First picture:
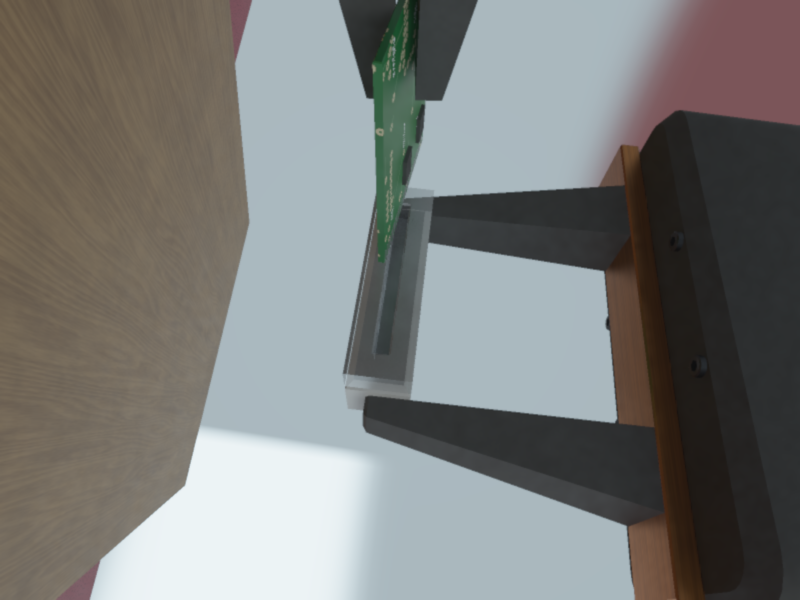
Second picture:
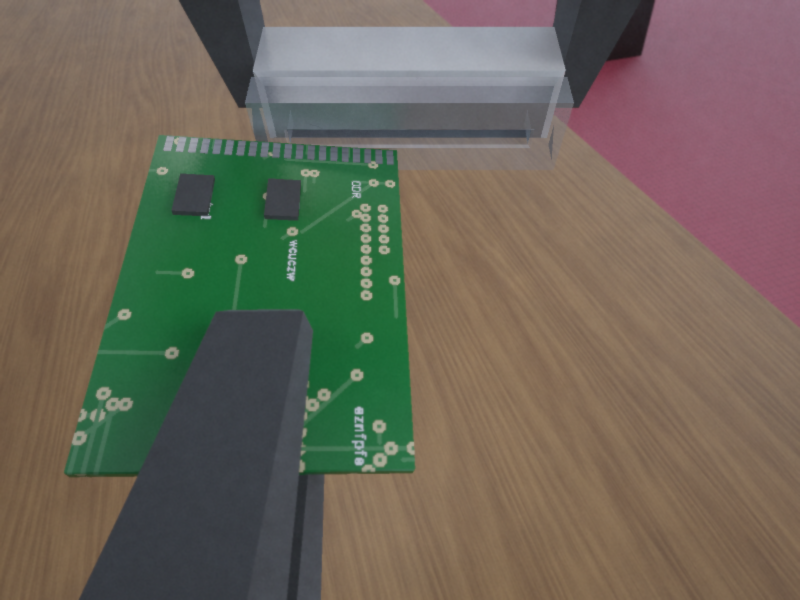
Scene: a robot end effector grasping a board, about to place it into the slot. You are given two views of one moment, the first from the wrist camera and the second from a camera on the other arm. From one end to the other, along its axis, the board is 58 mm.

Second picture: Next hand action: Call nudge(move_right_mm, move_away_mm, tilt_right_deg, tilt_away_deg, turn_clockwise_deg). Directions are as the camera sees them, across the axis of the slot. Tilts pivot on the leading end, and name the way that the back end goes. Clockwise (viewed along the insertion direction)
nudge(22.4, -4.0, -3, 0, -7)

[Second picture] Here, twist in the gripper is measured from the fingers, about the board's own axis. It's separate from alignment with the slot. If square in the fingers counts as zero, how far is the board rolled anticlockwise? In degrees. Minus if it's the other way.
-13.1
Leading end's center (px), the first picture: (401, 197)
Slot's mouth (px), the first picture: (393, 272)
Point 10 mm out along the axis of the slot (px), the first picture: (393, 248)
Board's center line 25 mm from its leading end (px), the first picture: (404, 126)
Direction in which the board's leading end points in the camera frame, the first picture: [-0.03, 0.48, 0.88]
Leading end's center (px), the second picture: (281, 145)
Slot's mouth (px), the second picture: (409, 138)
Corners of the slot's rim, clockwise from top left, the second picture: (286, 131), (531, 131), (528, 146), (290, 146)
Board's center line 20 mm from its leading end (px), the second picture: (272, 232)
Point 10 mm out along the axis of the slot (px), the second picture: (409, 179)
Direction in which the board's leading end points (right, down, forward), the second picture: [-0.05, -0.84, 0.54]
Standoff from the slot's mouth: 1.1 mm
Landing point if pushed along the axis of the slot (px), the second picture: (282, 141)
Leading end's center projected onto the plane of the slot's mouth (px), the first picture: (401, 200)
